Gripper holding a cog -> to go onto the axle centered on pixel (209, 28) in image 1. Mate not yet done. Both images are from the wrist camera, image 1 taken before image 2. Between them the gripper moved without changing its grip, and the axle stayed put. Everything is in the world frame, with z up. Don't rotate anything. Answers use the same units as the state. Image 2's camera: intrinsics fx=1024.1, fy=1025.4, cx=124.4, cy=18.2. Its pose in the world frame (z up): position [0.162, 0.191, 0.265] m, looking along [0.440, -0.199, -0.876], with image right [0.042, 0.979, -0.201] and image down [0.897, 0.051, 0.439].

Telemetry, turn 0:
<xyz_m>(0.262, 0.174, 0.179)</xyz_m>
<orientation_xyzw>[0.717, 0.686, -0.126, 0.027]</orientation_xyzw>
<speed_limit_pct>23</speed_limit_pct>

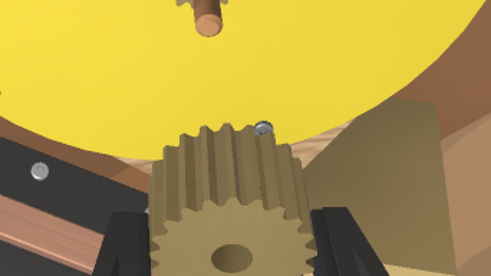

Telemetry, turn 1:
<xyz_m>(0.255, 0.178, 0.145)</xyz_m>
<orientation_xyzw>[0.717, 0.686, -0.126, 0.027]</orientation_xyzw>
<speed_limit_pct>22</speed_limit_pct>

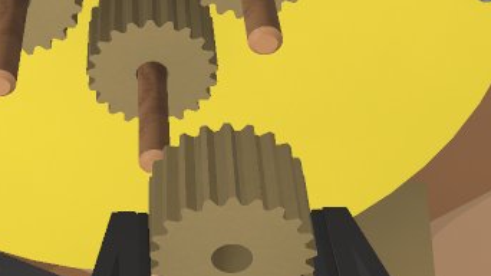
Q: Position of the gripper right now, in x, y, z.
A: (0.255, 0.178, 0.145)
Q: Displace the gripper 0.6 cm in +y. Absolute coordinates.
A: (0.255, 0.184, 0.145)
